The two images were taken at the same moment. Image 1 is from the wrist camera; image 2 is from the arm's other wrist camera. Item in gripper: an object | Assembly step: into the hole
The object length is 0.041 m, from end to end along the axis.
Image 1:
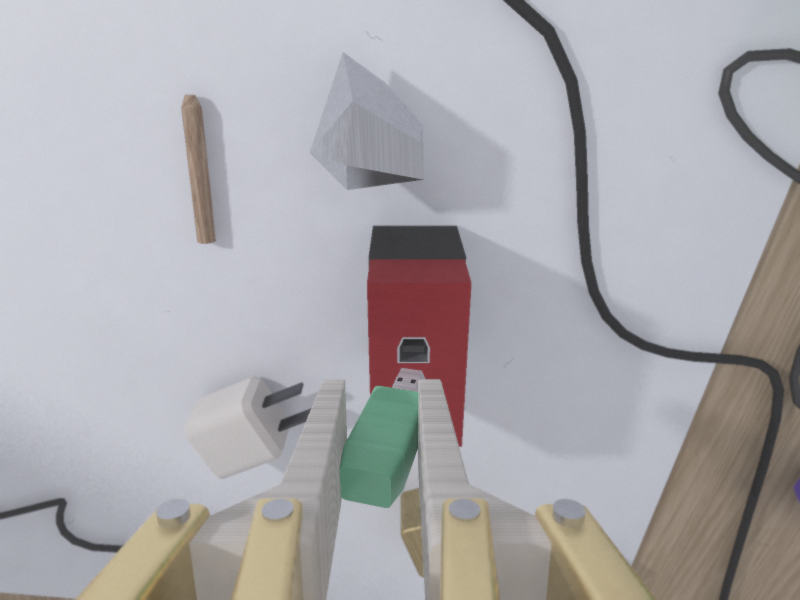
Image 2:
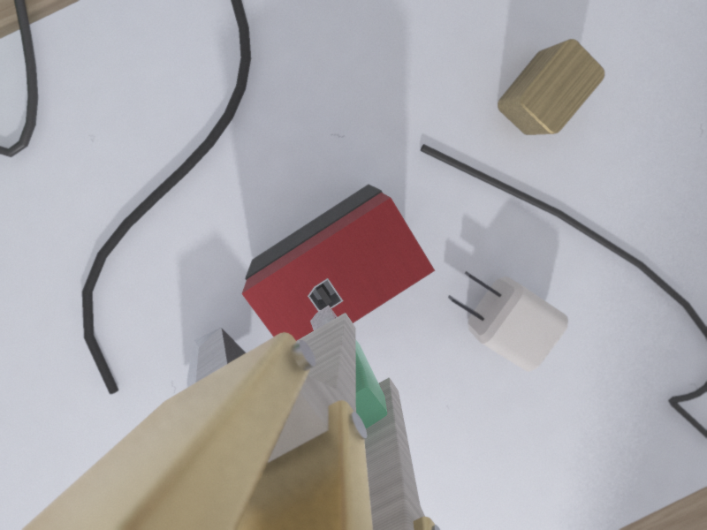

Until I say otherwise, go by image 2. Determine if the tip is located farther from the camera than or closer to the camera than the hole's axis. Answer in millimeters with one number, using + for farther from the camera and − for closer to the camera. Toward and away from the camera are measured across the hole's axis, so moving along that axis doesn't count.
+1.5
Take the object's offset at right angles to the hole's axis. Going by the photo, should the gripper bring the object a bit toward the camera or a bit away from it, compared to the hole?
A bit toward the camera, 1.5 mm.
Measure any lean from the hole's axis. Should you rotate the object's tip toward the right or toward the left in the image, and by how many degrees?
Toward the right, 6.3°
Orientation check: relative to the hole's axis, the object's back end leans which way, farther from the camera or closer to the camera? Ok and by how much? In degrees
13.4° farther
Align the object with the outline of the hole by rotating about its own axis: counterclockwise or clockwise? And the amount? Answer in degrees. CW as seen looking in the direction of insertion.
0.0°
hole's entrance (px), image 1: (413, 350)
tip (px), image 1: (411, 380)
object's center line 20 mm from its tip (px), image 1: (391, 425)
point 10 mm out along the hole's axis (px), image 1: (414, 368)
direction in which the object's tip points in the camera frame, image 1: [0.26, -0.42, 0.87]
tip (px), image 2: (325, 320)
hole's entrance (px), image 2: (324, 296)
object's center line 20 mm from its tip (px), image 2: (340, 358)
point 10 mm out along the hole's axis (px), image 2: (326, 305)
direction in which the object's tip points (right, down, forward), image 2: [-0.26, -0.42, 0.87]
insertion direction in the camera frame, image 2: [-0.12, -0.23, 0.97]
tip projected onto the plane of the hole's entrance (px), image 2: (321, 301)
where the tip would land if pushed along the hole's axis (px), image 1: (410, 345)
